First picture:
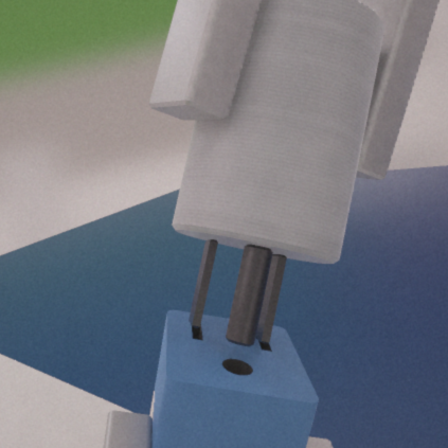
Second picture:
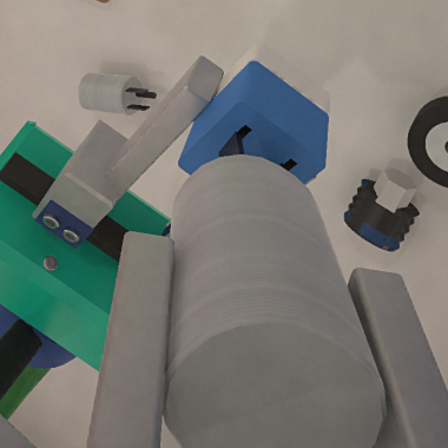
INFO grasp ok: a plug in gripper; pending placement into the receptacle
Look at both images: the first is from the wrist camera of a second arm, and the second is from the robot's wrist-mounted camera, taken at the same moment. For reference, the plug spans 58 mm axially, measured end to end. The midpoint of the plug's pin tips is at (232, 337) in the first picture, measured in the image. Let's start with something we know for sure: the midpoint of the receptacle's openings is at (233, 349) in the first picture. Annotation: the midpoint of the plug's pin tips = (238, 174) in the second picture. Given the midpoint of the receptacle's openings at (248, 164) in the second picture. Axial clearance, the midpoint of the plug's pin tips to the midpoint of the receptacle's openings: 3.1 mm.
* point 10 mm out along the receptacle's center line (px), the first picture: (244, 298)
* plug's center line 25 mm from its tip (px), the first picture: (261, 199)
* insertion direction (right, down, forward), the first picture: [-0.14, 0.96, 0.25]
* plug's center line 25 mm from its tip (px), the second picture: (249, 246)
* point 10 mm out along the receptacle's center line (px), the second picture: (240, 195)
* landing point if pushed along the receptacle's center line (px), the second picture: (241, 165)
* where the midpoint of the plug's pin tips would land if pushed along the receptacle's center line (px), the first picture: (229, 353)

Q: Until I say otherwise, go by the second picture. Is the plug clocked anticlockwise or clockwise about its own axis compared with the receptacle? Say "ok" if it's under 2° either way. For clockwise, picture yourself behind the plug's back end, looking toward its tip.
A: ok

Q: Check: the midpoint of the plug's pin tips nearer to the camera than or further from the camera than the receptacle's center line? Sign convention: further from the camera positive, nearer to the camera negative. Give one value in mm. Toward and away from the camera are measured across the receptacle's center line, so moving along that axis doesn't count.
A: 1.0

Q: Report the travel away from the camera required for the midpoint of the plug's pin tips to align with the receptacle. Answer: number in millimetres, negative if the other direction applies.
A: -1.0

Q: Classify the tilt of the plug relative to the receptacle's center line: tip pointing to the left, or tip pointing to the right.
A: left

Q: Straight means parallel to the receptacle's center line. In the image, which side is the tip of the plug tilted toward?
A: Left

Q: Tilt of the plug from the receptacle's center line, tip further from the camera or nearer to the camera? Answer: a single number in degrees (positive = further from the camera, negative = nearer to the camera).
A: 15

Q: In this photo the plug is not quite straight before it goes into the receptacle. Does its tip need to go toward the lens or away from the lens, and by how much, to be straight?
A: Toward the lens, 15°

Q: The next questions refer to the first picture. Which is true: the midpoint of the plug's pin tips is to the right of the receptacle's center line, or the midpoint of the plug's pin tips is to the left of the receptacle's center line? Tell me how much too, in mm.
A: 0.6 mm left
